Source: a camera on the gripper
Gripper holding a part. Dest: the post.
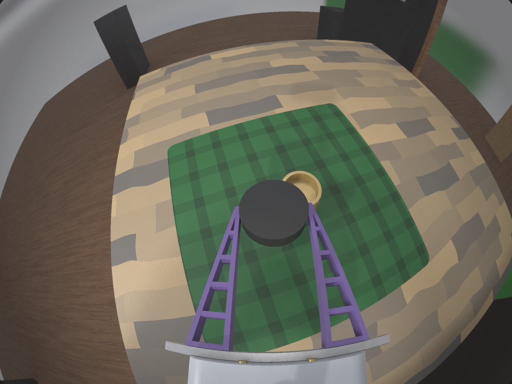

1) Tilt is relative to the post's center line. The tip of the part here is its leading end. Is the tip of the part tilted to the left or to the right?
The tip is tilted to the right.
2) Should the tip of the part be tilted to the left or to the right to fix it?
The tip should be tilted to the left.
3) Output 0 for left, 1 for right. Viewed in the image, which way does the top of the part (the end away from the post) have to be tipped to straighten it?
1
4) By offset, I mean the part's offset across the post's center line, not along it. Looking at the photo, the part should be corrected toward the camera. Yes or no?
No
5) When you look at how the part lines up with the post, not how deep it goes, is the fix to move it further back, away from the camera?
Yes
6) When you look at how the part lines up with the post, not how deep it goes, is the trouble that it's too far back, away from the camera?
No
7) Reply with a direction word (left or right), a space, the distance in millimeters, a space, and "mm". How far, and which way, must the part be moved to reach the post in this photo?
right 18 mm
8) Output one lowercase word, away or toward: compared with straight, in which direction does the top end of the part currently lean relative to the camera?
away
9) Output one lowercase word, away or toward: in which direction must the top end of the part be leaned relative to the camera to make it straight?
toward
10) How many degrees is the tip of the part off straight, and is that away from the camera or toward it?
9°, toward the camera
